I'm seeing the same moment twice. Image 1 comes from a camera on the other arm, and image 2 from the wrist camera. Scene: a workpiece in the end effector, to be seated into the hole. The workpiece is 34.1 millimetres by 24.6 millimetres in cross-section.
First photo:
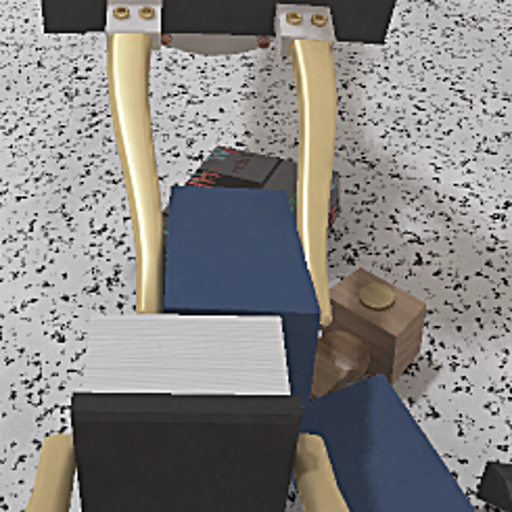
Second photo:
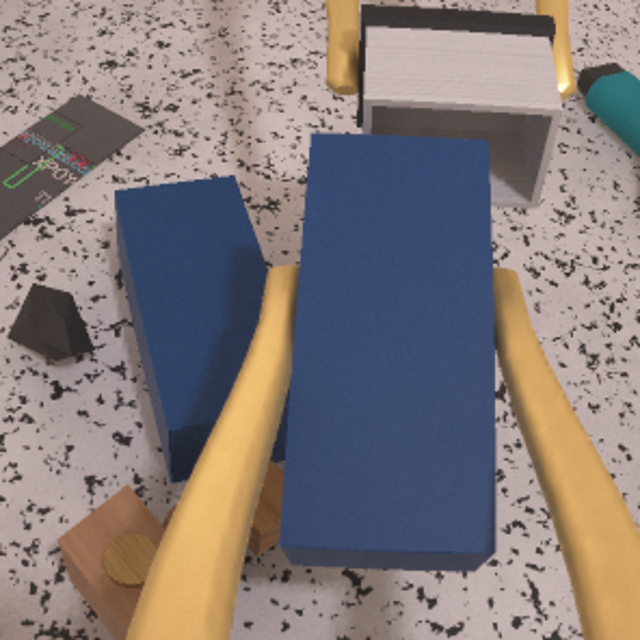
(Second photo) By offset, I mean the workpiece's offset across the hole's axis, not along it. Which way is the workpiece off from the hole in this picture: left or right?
left
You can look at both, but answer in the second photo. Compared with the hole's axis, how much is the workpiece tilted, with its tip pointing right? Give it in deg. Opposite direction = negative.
1
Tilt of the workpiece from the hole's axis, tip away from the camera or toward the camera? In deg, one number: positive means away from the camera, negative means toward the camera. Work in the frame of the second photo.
-11
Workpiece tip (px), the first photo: (239, 358)
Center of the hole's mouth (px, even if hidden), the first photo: (184, 367)
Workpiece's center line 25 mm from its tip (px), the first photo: (234, 306)
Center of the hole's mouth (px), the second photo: (456, 157)
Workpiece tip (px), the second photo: (397, 169)
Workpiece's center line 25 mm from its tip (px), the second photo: (394, 280)
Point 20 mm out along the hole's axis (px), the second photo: (460, 231)
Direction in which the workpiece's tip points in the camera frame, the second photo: [0.04, -0.90, 0.43]
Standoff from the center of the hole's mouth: 4 mm
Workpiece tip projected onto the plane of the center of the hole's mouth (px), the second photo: (397, 156)
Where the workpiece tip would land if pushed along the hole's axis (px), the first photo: (240, 370)
